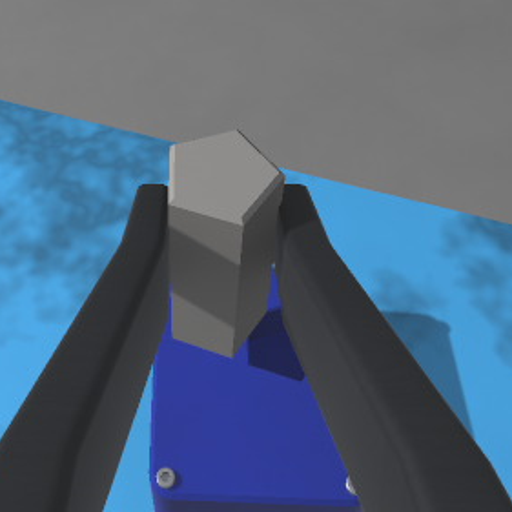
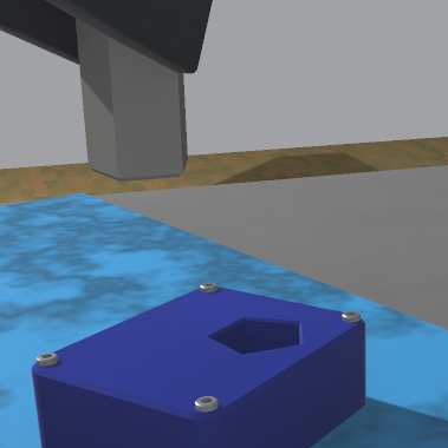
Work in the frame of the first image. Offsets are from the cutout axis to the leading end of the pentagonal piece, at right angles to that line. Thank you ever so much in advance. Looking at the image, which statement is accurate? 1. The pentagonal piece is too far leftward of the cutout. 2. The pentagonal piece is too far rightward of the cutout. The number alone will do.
1

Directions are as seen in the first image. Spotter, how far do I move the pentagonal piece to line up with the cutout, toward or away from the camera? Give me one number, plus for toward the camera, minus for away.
-22 mm

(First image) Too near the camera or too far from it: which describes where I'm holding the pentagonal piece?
Too near the camera.

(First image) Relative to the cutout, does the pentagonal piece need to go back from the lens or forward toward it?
Back from the lens, 22 mm.
